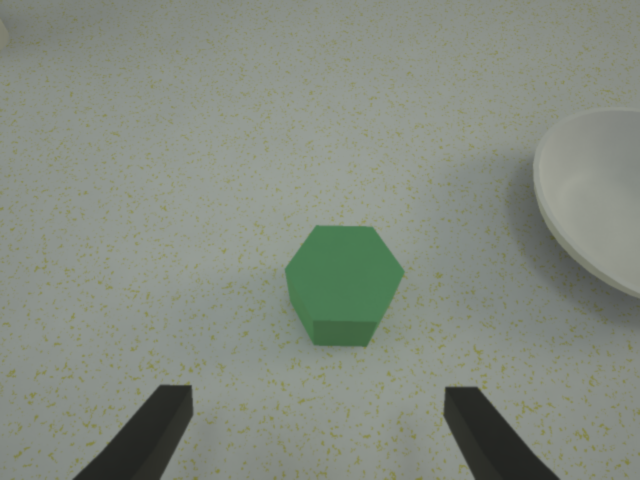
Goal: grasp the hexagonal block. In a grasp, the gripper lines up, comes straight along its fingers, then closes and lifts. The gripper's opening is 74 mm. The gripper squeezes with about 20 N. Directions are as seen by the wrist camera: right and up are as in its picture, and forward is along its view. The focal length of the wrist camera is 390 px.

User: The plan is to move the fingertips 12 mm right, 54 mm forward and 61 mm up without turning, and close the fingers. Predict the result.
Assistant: The fingers miss it, and close on air.

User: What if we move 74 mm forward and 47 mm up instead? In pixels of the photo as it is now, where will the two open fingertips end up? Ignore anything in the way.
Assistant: [242, 239] and [395, 240]

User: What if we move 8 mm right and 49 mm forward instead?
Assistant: [250, 352] and [426, 353]

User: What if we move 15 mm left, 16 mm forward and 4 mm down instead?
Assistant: [164, 393] and [385, 395]

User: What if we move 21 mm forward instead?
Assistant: [212, 375] and [424, 376]

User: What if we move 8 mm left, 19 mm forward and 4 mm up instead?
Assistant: [186, 365] and [402, 366]

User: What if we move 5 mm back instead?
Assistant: [186, 407] and [450, 409]

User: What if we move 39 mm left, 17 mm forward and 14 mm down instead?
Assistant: [95, 419] and [313, 420]
